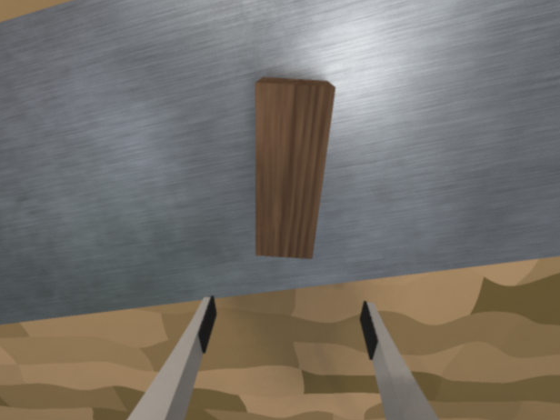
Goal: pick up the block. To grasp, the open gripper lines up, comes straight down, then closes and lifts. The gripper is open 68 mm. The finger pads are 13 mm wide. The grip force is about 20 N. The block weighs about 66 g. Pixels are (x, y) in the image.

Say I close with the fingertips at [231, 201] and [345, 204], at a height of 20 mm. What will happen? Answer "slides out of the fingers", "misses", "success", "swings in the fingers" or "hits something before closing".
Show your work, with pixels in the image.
Way in: clear.
The fingers overlap it by 13 mm from their tips.
Width at the pads: 34 mm
Once gripped, the pads press on it head-on.
Weight: about 66 g
Center of mass: [289, 173], 17 mm horizontally from the middle of where it's gripped
The pads can hold that.
Answer: success
